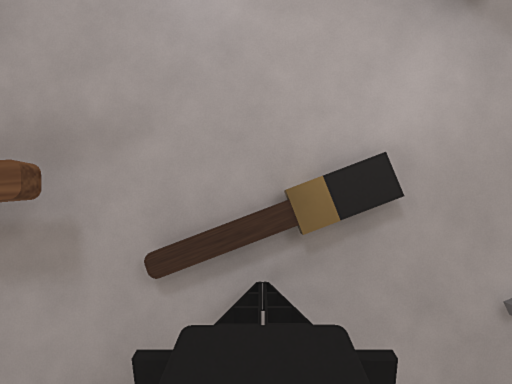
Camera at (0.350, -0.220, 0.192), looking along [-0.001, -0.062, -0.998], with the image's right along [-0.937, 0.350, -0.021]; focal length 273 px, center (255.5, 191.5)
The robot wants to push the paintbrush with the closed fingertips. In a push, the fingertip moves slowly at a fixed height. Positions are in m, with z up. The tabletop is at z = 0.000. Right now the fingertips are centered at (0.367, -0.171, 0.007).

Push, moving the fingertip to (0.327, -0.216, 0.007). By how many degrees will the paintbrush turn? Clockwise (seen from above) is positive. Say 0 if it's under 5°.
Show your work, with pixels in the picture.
The push goes from (262, 286) to (294, 202).
In the picture, it goes mostly up.
The center of mass is at (285, 215).
The push's line passes through the center of mass.
Pushing up, through the center of mass, slides it with almost no turn.
Answer: 0
